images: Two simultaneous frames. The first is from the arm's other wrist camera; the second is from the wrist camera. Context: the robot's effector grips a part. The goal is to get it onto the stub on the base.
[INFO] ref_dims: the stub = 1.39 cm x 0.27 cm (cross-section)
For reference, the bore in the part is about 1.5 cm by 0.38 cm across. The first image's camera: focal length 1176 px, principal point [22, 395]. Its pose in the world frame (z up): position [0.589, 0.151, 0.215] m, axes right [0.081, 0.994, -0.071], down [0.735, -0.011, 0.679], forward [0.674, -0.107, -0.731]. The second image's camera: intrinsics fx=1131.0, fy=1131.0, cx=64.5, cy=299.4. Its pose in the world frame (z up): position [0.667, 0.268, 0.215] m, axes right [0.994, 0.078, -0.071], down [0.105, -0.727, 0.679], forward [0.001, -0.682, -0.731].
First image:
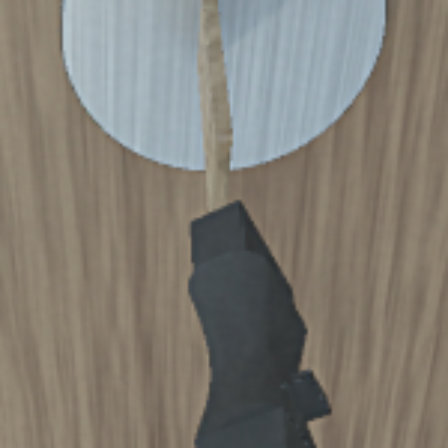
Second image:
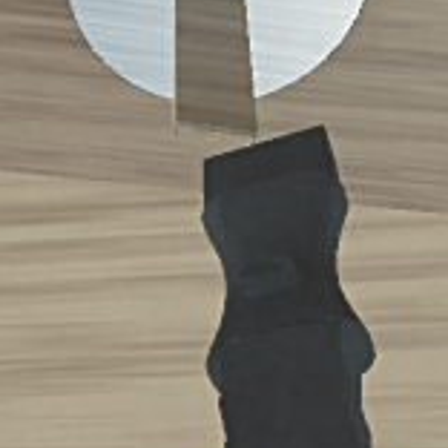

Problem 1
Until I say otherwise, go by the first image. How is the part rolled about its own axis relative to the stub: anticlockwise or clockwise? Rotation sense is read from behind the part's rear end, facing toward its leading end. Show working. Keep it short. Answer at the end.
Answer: Across its leading end, its midline runs from [217, 267] to [267, 245]
Matched to the stub, that would run from [214, 256] to [270, 257]
So it's rolled about 30° anticlockwise
So: Anticlockwise

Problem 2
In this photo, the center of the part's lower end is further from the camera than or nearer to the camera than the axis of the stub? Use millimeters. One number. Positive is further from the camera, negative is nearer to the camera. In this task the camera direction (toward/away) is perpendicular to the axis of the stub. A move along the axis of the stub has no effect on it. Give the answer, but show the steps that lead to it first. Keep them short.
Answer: The first image: leading end at [242, 256], stub at [220, 178]
The second image: leading end at [268, 161], stub at [215, 135]
Let g be the gap along the axis, d the offset away from the first image's camera, and s the offset to the right in the first image
s ≈ 2.0 mm
In the first image it looks 12.1 mm out along the axis: 0.54 g + 0.84 d - 0.01 s = 12.1
In the second image it looks 8.1 mm across the axis (right is positive): 1.0 d + 0.08 s = 8.1
Solving: g = 10.1 mm, d = 7.9 mm
So: 7.9

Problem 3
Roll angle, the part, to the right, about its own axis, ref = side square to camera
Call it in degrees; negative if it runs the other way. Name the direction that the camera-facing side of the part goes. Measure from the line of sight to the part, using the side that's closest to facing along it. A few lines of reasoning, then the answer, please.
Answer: Across its leading end, its midline runs from [217, 267] to [267, 245]
Square to the camera, that would run from [214, 260] to [270, 253]
So it's rolled about 20° to the left
So: -20
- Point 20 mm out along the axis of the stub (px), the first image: [228, 254]
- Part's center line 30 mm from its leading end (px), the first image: [256, 389]
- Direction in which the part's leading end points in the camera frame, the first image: [0.07, -0.68, 0.73]
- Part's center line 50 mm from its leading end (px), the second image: [293, 395]
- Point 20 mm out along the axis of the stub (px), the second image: [219, 210]
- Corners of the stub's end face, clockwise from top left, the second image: [176, 123], [257, 135], [254, 146], [174, 135]
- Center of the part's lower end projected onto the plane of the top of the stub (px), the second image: [265, 125]
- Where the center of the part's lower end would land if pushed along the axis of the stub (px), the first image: [238, 219]

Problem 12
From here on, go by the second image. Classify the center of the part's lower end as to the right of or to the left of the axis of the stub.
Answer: Right

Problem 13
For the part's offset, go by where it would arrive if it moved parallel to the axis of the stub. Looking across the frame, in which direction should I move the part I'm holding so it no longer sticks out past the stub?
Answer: To the left.
